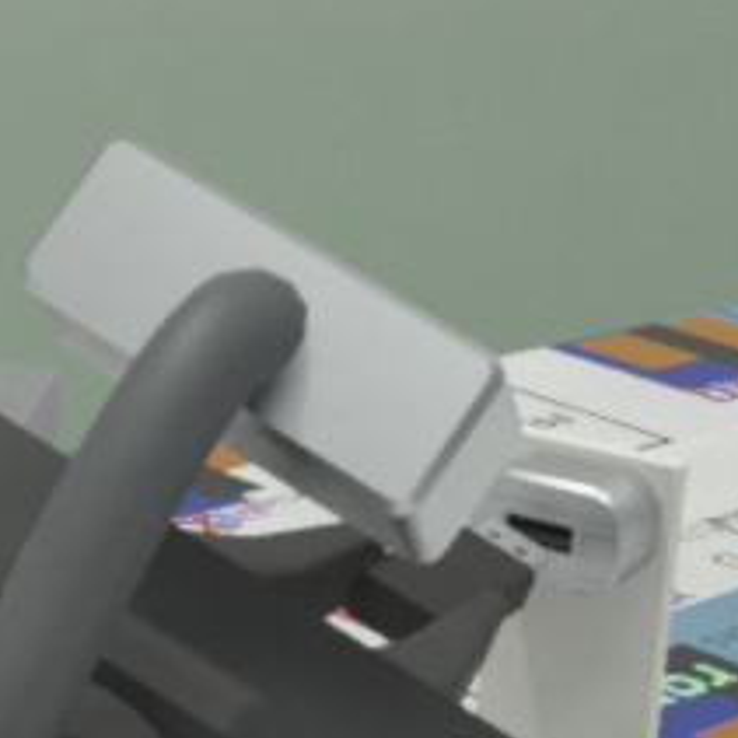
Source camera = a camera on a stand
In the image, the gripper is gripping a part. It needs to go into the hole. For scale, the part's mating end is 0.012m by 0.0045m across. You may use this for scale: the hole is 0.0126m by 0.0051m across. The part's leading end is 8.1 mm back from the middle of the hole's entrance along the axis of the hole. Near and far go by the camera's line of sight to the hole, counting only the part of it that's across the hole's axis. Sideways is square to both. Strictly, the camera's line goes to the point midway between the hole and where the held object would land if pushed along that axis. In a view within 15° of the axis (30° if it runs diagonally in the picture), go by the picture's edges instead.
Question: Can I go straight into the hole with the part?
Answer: No. Twist the part 19 degrees anticlockwise, as seen from its rear end. Then slide it straight in.
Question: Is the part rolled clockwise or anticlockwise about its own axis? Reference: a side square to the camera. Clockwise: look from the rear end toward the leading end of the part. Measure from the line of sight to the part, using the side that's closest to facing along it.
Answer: anticlockwise
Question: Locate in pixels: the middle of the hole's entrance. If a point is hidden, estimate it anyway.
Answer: (538, 533)
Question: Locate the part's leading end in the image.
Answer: (517, 545)
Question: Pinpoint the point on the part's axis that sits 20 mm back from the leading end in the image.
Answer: (463, 577)
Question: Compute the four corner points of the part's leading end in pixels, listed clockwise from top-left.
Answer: (493, 516), (552, 553), (541, 575), (483, 538)
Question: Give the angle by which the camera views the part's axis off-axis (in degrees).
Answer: 30 degrees
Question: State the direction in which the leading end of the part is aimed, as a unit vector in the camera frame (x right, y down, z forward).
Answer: [0.43, -0.35, 0.83]
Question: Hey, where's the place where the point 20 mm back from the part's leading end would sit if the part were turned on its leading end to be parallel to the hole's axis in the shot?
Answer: (463, 577)
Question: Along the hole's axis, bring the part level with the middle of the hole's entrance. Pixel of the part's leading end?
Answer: (538, 533)
